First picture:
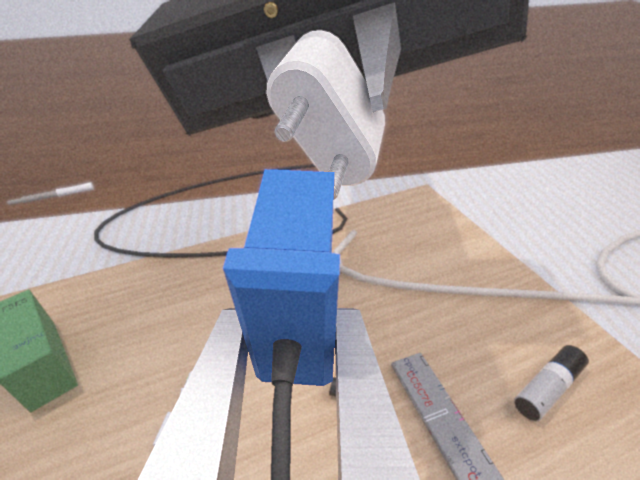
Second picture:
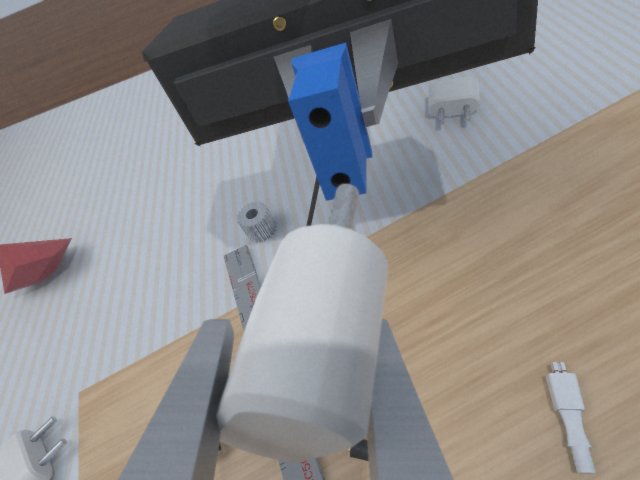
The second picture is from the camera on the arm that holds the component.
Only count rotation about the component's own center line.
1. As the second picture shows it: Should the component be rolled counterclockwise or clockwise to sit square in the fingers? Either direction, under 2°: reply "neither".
counterclockwise
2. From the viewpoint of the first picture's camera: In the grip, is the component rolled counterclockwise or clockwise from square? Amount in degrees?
counterclockwise, 19°
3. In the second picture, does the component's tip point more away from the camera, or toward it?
away
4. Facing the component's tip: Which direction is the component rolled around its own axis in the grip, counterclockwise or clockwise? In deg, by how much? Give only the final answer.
counterclockwise, 19°
